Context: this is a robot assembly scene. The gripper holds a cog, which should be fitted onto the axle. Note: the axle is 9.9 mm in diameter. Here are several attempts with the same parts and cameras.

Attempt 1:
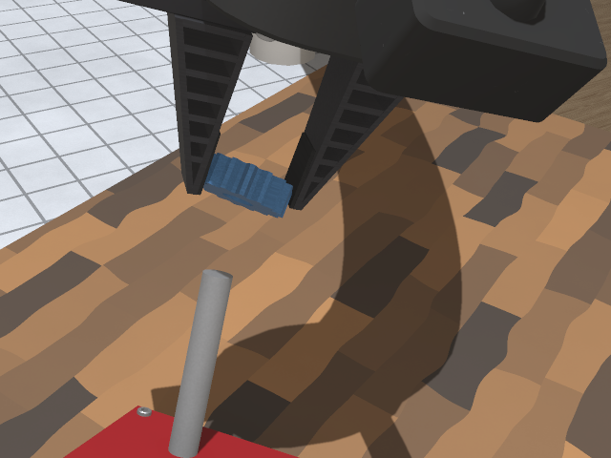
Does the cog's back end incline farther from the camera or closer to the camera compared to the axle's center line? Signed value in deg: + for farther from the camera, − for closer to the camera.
15
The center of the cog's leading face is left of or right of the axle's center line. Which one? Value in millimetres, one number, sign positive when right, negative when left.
1.6

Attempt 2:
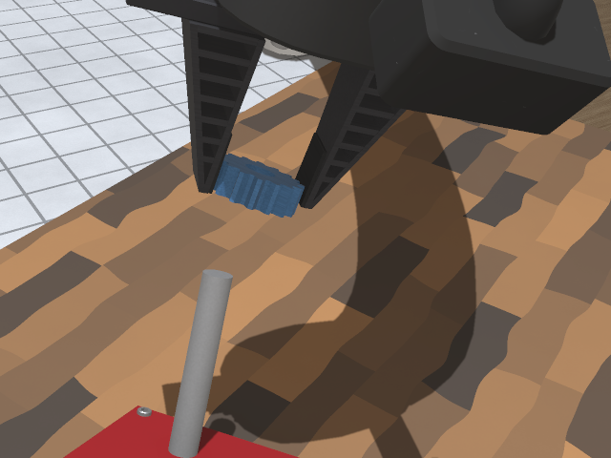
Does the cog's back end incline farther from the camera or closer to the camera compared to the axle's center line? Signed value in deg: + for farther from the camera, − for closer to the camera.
-4
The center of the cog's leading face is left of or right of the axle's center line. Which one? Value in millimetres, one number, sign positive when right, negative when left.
5.3

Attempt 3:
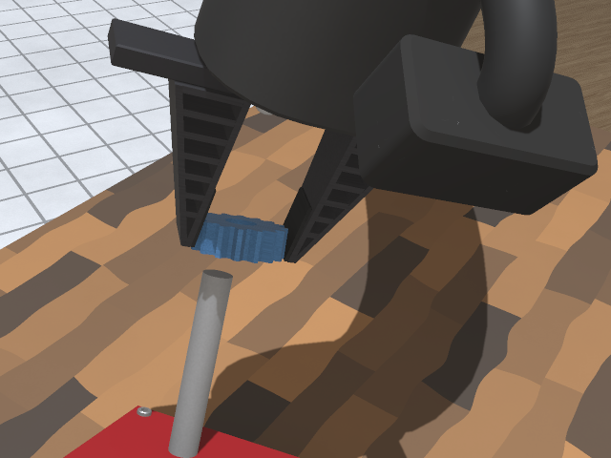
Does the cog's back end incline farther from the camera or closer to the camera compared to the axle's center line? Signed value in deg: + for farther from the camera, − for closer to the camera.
1
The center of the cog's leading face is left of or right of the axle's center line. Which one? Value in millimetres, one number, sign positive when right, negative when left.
4.5

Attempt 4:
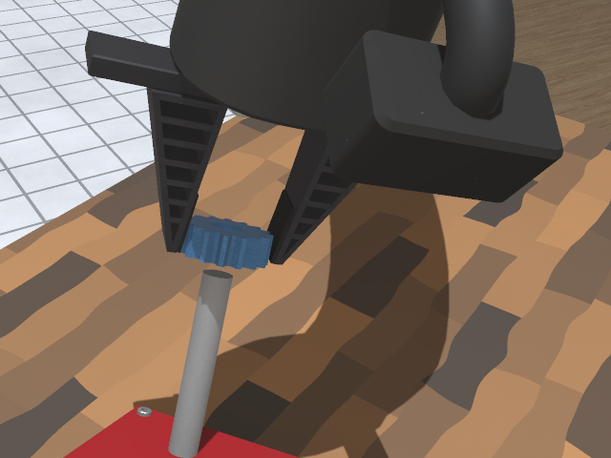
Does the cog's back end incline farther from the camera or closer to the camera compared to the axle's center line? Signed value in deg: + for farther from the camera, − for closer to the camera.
0
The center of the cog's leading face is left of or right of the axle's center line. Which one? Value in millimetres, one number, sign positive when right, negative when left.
0.0

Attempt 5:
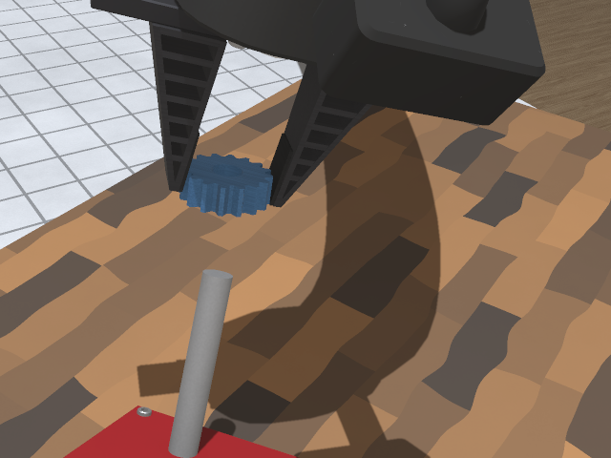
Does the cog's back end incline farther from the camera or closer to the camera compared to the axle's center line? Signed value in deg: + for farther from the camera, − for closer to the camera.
-15
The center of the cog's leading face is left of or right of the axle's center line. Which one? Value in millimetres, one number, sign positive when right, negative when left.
-2.8

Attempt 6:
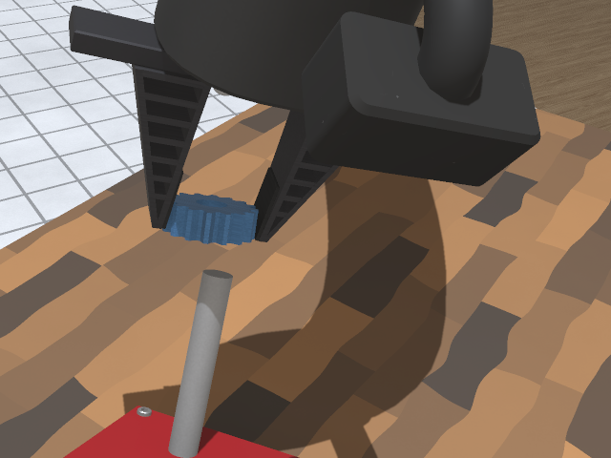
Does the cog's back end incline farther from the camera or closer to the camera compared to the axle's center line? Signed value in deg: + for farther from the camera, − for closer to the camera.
-2
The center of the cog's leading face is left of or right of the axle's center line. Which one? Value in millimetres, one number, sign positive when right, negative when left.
-5.7
